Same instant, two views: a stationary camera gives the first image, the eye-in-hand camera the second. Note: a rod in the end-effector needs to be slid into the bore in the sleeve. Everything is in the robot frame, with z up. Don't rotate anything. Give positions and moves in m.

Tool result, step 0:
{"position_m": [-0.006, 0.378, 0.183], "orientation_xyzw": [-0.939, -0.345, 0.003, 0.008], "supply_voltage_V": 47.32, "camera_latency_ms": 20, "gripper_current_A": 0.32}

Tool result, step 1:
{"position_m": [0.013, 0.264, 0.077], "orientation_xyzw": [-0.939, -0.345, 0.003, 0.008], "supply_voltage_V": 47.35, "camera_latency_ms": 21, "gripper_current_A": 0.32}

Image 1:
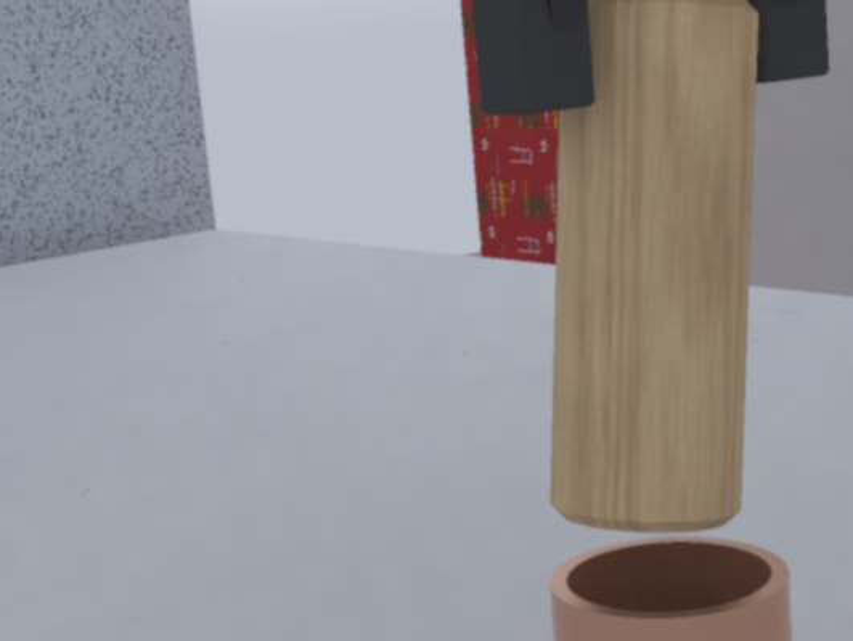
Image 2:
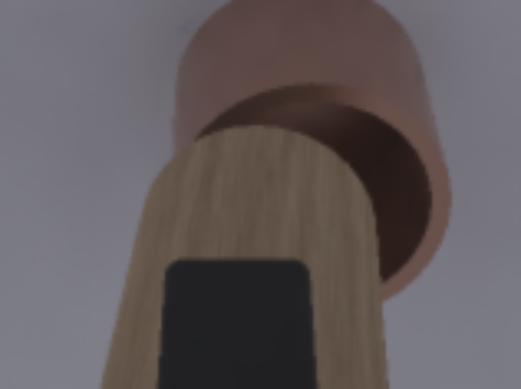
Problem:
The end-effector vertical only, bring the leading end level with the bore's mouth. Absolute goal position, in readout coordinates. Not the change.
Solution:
[0.013, 0.264, 0.072]
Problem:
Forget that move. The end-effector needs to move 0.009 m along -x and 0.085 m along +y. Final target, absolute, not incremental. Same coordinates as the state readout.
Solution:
[0.004, 0.349, 0.077]
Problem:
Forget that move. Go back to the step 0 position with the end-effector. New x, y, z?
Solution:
[-0.006, 0.378, 0.183]
